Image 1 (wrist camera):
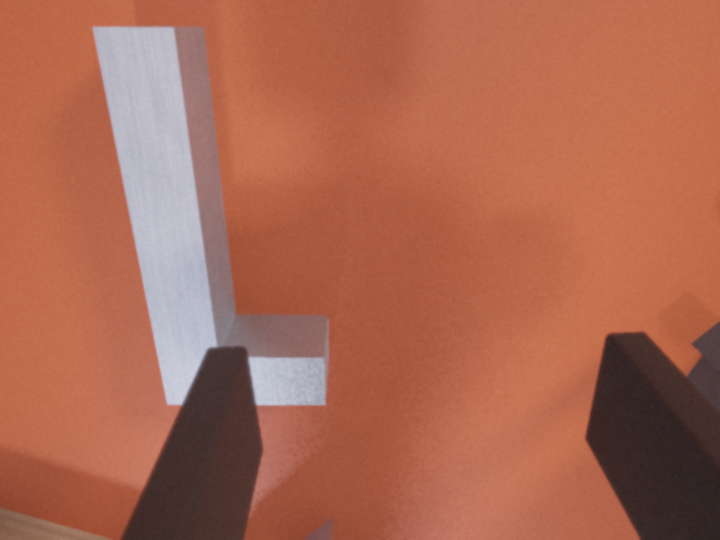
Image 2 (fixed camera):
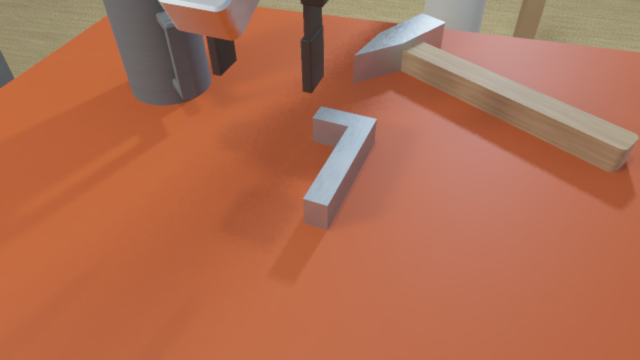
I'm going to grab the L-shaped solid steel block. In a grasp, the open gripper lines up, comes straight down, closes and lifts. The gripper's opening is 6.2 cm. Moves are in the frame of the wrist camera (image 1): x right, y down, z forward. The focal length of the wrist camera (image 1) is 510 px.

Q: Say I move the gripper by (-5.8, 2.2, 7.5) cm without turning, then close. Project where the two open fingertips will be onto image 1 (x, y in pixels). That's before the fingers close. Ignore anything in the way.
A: (129, 408) and (315, 402)

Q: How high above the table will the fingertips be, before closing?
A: 1.5 cm

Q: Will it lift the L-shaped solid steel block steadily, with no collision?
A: No.

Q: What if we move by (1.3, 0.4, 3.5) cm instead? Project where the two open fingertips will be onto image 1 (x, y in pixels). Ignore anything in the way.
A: (337, 379) and (582, 370)

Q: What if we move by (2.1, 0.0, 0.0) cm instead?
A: (369, 400) and (707, 388)

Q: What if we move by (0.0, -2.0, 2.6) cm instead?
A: (279, 287) and (541, 277)

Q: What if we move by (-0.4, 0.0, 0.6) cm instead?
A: (241, 393) and (559, 382)

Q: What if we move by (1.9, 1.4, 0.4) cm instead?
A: (360, 468) and (684, 457)

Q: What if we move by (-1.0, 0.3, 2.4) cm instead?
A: (232, 386) and (501, 376)

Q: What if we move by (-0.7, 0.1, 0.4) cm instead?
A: (221, 401) and (544, 390)

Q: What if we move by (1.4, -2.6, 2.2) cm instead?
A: (337, 259) and (611, 249)
